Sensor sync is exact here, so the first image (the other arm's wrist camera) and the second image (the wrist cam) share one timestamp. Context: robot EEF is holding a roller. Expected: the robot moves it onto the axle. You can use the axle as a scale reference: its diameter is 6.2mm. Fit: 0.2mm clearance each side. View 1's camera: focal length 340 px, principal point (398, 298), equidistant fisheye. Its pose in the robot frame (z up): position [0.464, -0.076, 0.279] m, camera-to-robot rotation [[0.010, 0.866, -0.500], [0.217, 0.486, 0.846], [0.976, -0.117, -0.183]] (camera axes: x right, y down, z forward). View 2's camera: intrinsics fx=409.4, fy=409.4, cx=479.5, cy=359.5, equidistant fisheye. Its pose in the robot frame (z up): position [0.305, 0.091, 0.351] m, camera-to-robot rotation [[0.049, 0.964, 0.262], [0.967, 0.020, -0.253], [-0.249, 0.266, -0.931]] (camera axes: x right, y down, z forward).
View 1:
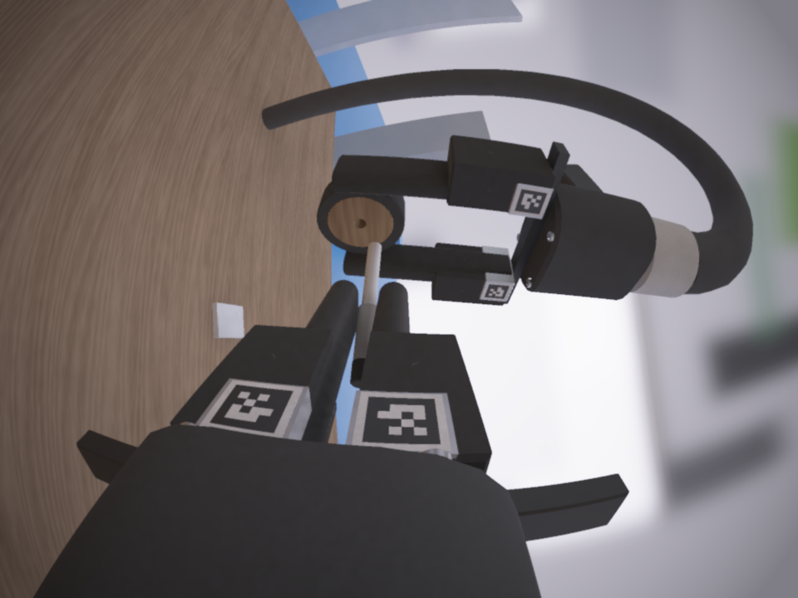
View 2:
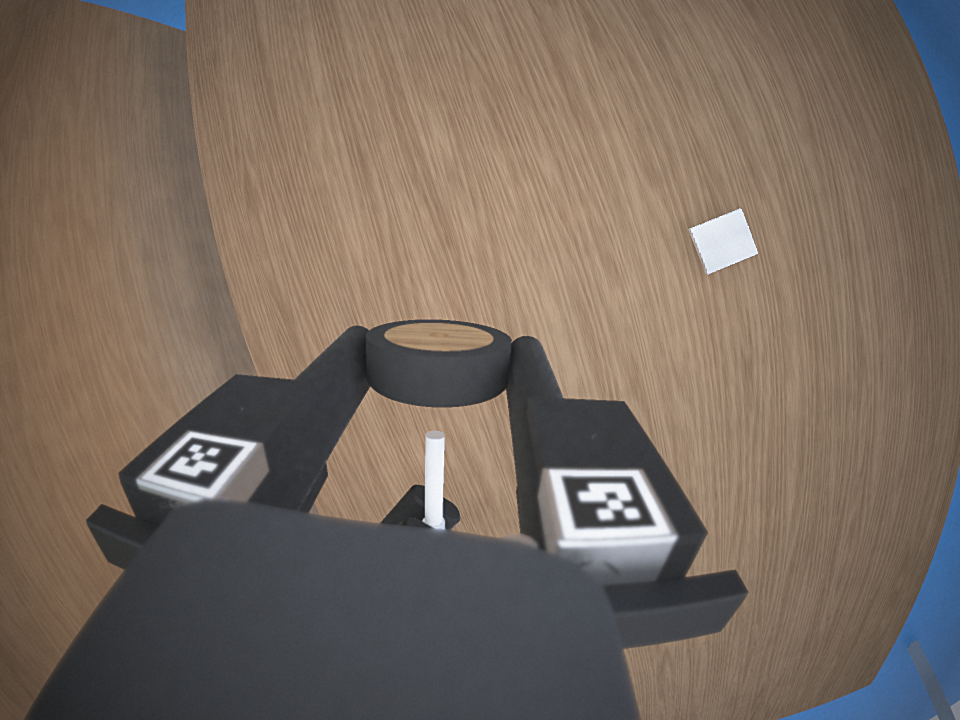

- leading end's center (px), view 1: (360, 223)
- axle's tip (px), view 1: (374, 246)
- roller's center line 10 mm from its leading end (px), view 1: (362, 211)
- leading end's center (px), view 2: (437, 379)
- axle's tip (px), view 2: (435, 435)
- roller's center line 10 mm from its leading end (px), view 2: (438, 349)
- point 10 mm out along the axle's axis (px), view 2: (435, 406)
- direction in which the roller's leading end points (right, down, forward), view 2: [-0.07, 0.95, 0.30]
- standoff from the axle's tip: 15.8 mm
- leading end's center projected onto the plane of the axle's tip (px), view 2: (436, 422)
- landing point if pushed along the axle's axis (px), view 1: (356, 245)
